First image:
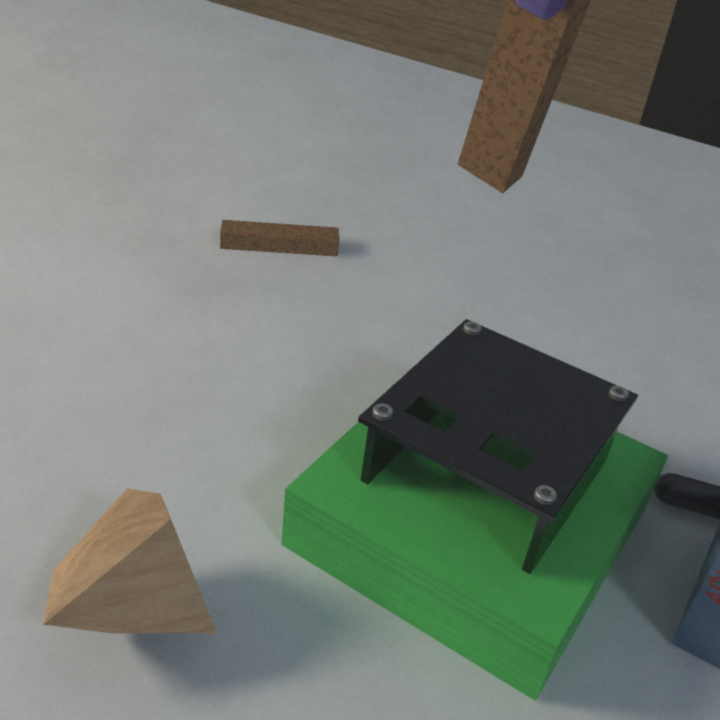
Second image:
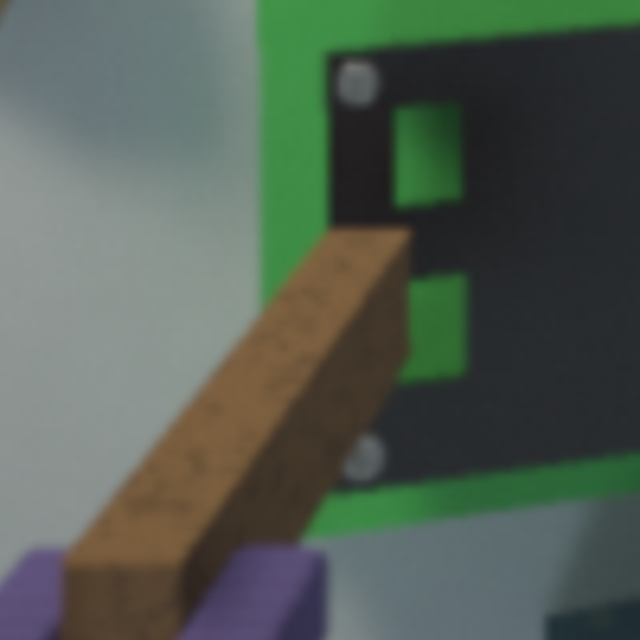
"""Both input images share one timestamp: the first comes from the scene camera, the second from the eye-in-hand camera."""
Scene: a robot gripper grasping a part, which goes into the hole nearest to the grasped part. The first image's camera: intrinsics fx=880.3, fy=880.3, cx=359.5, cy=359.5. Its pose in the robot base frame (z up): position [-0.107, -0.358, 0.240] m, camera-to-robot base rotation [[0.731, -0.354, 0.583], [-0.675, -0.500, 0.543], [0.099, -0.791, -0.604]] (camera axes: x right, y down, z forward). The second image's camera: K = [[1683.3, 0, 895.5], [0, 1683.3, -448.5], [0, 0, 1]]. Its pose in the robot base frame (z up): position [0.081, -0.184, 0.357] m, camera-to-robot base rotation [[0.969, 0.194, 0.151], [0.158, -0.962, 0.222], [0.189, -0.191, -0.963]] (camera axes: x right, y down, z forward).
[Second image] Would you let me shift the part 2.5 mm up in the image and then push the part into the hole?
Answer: Not yet. Swing the part's tail end 11° right and 12° up in the image, pivoting on its tip. Roll it 3° counterclockwise, as seen from its tail end. Then make that move, and slide it straight in.
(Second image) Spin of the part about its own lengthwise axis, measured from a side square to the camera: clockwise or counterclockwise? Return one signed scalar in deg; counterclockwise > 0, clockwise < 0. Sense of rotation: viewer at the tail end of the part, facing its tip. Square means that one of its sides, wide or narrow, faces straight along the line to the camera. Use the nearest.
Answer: 34
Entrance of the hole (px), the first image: (432, 413)
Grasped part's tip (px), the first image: (489, 171)
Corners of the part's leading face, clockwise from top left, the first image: (456, 165), (477, 149), (521, 177), (502, 194)
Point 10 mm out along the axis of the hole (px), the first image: (437, 389)
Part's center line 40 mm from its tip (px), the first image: (536, 36)
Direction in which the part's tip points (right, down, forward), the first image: [-0.15, 0.59, 0.80]
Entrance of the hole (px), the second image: (428, 154)
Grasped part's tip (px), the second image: (370, 290)
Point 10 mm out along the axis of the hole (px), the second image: (423, 164)
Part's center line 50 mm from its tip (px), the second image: (185, 558)
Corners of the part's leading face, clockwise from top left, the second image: (329, 227), (411, 227), (412, 353), (329, 353)
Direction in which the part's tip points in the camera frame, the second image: [0.00, -0.02, 1.00]
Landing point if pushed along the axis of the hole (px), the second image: (428, 170)
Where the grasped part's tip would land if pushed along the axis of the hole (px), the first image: (439, 416)
